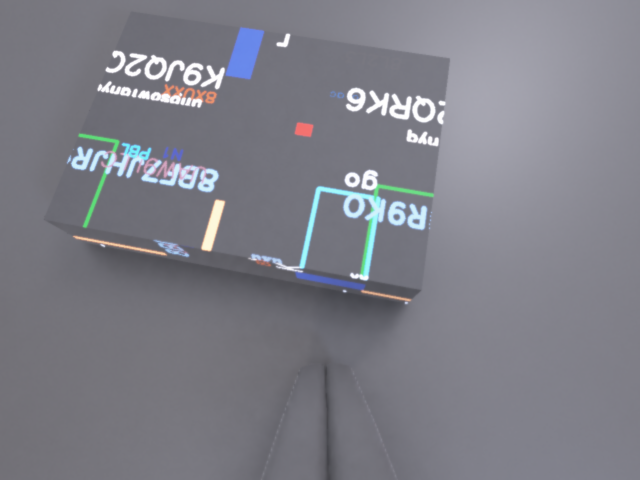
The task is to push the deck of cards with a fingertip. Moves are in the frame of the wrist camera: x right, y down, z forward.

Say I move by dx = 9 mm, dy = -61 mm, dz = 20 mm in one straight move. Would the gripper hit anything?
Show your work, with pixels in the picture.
Path of the gripper's tip: (325, 373) to (355, 137)
Height above the table: 4 mm to 4 mm
After 19 mm, a finger hits the deck of cards at (349, 285).
Answer: Yes
